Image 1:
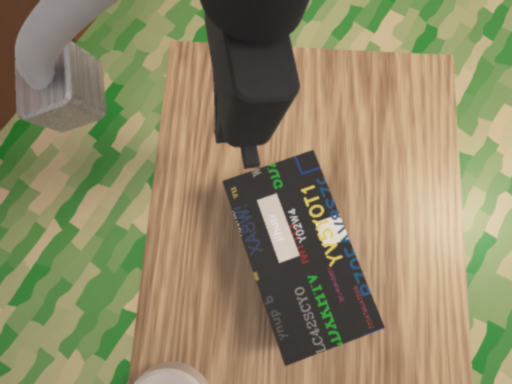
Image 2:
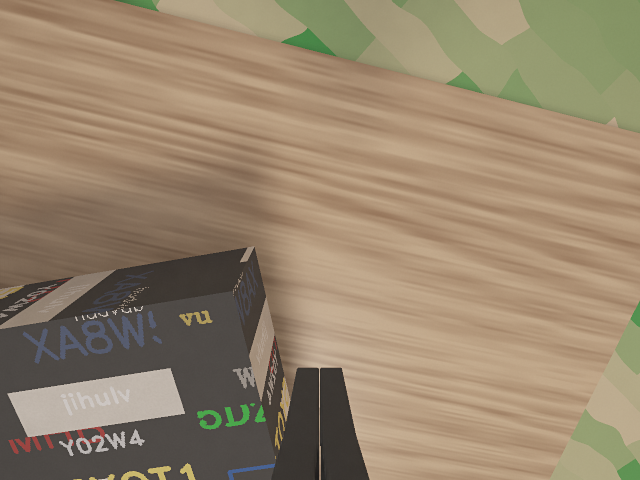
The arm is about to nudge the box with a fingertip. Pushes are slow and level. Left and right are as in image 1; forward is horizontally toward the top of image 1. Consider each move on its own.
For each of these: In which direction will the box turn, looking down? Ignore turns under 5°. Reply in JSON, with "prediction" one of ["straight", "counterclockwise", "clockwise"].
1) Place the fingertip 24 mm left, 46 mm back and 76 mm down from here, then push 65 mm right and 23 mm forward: {"prediction": "clockwise"}
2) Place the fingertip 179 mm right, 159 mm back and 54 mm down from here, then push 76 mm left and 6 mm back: {"prediction": "clockwise"}
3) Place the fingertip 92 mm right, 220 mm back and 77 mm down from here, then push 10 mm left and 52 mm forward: {"prediction": "straight"}
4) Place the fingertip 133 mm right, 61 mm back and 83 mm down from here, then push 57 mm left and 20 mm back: {"prediction": "counterclockwise"}
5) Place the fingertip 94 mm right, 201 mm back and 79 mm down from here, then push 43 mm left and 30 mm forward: {"prediction": "clockwise"}
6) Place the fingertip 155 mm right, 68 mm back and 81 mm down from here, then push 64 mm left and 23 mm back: {"prediction": "straight"}
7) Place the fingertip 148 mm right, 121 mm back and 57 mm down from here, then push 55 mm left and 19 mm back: {"prediction": "clockwise"}
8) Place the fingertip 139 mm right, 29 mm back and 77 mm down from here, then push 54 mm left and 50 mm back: {"prediction": "straight"}
